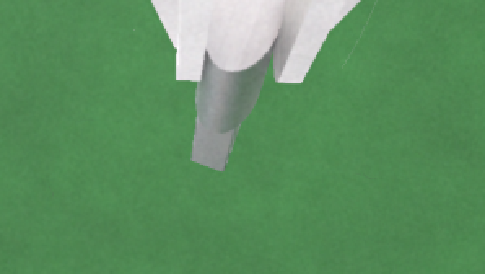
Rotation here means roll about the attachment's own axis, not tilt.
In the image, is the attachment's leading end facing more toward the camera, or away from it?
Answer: Away

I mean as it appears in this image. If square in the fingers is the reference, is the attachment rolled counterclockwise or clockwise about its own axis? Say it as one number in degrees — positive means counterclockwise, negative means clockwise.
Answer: -19

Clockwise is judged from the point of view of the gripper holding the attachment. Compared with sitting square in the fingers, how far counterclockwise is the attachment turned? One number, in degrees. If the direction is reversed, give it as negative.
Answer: -19
